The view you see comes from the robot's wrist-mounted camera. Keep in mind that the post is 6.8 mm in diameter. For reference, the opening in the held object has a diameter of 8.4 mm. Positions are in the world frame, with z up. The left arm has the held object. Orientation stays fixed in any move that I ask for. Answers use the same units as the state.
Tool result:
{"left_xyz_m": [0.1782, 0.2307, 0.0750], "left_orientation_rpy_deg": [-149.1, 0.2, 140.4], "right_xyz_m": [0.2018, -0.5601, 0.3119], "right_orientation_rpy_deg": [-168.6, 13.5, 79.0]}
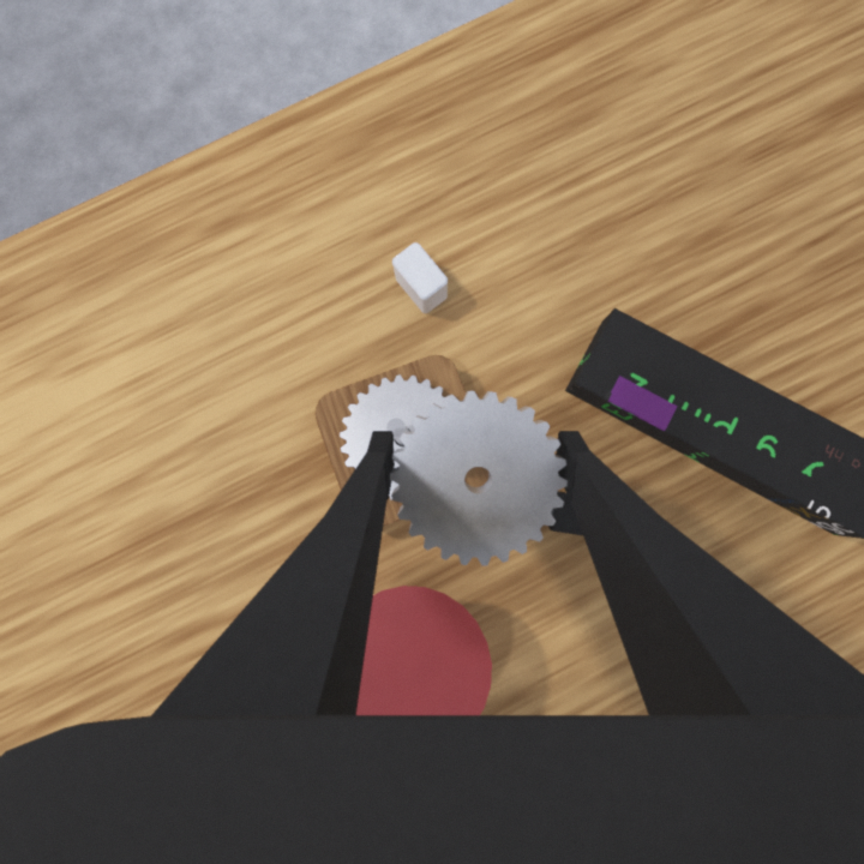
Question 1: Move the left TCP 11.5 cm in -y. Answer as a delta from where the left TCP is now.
[0.0000, -0.1150, 0.0000]
